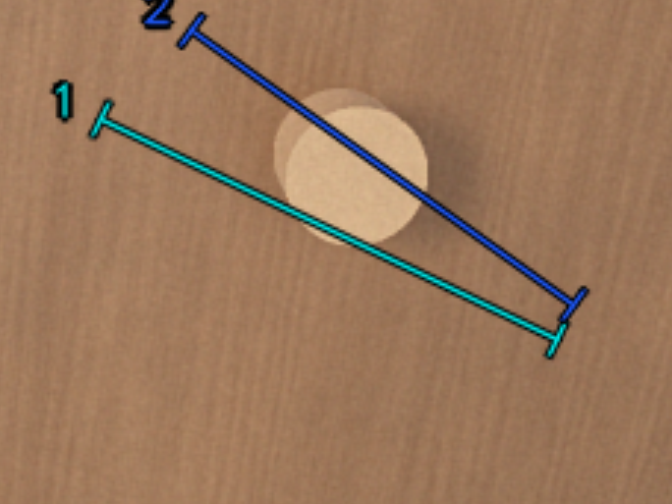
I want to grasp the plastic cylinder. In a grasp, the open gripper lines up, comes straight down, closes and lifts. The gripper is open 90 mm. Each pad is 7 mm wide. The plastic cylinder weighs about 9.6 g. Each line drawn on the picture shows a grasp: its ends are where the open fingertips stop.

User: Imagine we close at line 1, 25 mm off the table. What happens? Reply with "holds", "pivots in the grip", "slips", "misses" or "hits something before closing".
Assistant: misses
